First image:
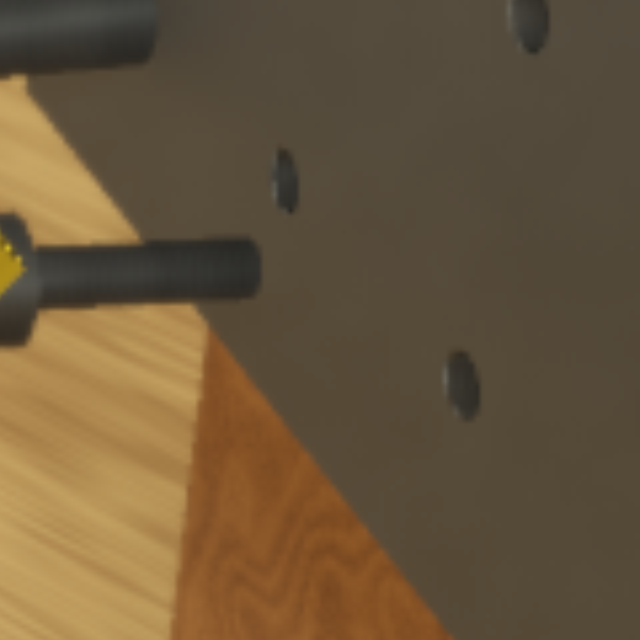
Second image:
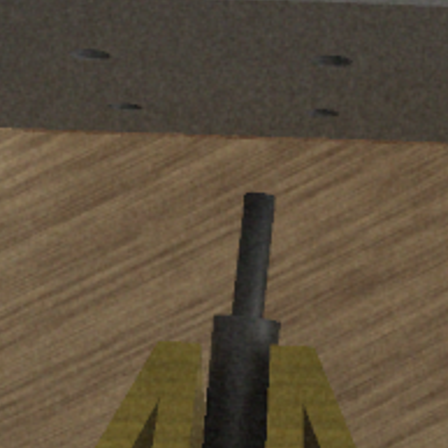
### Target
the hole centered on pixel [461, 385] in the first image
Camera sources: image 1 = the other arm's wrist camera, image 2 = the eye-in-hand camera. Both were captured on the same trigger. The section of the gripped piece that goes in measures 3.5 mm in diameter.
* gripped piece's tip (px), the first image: (249, 267)
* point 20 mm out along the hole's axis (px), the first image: (139, 440)
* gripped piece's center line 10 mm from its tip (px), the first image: (83, 276)
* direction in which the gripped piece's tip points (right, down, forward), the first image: [0.94, -0.07, 0.33]
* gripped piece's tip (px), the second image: (260, 195)
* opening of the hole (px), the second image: (322, 113)
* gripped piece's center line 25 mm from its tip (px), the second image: (236, 419)
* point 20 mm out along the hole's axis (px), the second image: (317, 282)
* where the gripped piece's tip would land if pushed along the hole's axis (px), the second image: (263, 101)
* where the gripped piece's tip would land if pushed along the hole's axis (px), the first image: (420, 241)
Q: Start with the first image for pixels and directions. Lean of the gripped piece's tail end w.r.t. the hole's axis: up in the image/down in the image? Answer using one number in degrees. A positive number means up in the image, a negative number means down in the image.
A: 5.2
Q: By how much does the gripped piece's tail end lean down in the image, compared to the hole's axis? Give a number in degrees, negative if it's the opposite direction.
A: -5.2
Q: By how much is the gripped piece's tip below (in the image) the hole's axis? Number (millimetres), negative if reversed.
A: -8.5
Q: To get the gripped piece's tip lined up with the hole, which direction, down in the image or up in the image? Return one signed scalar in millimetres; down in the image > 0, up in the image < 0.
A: 8.5
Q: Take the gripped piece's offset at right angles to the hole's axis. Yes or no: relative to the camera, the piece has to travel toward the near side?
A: Yes
